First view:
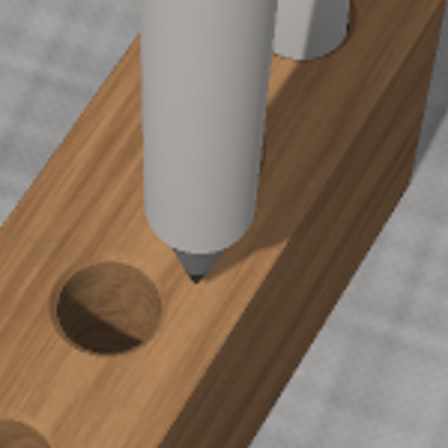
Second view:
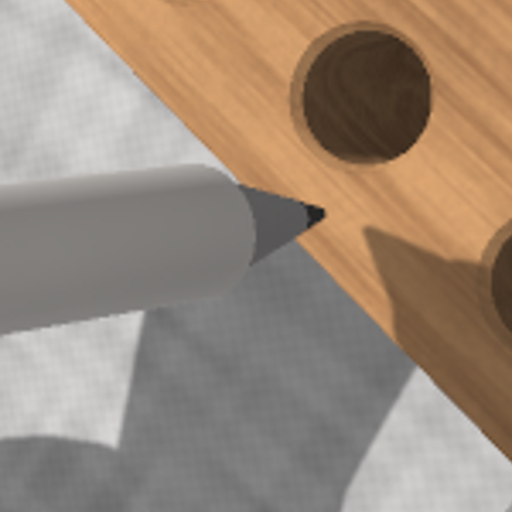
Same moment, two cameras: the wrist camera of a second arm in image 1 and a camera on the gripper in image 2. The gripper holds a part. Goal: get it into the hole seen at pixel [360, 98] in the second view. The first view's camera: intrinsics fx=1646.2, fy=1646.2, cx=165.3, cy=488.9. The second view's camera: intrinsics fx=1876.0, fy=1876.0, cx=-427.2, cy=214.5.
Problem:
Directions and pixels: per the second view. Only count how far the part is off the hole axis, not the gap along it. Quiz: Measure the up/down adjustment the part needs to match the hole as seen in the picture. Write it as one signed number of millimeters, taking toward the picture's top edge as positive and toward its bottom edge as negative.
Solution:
+9.5 mm
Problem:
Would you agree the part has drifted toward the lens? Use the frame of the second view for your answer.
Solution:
No
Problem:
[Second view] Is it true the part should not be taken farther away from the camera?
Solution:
Yes
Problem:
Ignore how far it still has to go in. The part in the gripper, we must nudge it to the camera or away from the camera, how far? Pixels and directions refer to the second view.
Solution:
To the camera, 2.6 mm.
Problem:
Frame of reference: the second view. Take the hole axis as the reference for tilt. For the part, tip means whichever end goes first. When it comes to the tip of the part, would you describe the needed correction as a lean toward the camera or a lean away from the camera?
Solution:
Away
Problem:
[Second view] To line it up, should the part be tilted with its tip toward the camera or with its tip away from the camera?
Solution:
Tilt it 4° with its tip away from the camera.
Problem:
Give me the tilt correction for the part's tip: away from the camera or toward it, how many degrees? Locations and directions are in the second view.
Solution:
Away from the camera, 4°
